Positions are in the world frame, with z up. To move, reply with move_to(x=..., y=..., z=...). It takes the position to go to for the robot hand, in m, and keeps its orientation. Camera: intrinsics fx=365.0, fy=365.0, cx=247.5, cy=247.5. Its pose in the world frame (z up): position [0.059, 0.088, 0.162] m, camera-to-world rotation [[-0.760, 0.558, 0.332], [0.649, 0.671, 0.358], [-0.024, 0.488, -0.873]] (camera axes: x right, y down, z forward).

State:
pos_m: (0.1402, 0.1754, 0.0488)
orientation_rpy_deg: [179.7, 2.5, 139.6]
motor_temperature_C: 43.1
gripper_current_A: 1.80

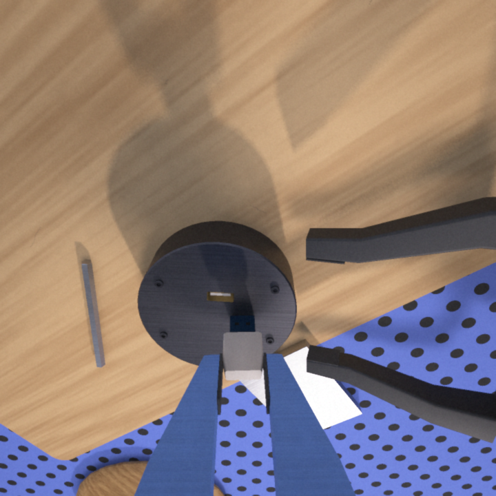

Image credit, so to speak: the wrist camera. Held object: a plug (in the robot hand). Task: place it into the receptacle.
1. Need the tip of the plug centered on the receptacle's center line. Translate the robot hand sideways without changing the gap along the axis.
move_to(x=0.1400, y=0.1592, z=0.0488)
